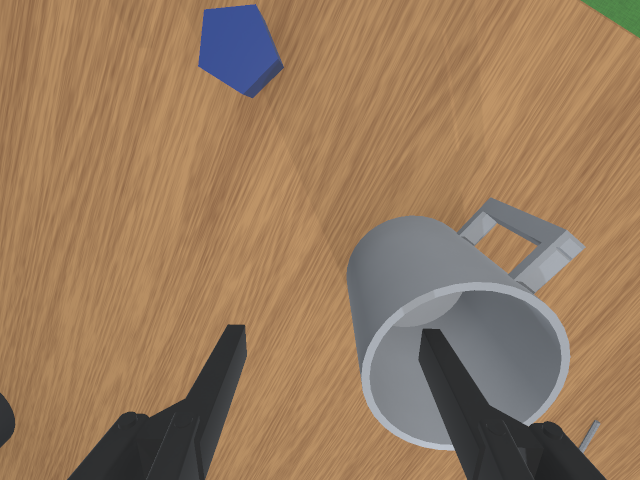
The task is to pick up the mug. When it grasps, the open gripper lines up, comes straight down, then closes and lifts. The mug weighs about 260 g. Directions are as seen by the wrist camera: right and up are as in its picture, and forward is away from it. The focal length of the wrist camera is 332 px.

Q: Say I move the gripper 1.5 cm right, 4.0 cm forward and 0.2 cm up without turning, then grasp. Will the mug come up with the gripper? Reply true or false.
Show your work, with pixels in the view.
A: Open fingertips: (290, 314) and (426, 317)
Their height above the table: 5.7 cm
Way in: clear.
The fingers overlap it by 4.2 cm from their tips.
Width at the pads: 0.4 cm
Once gripped, the pads press on it head-on.
Weight: about 260 g
Center of mass: (432, 298), 4.5 cm horizontally from the middle of where it's gripped
The pads can hold that.
Answer: true

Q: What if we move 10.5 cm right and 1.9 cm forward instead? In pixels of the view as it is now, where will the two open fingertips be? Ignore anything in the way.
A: (473, 328) and (626, 332)

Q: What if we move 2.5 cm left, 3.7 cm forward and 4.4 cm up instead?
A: (214, 236) and (351, 239)

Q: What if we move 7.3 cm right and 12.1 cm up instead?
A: (420, 52) and (594, 55)

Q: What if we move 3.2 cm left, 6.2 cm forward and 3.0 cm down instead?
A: (216, 359) and (336, 361)

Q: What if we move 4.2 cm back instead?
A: (214, 384) and (463, 390)

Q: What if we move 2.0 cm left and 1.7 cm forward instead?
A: (211, 329) and (366, 333)

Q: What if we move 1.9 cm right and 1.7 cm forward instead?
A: (294, 330) and (449, 333)

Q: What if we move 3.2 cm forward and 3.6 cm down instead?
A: (259, 390) and (401, 394)
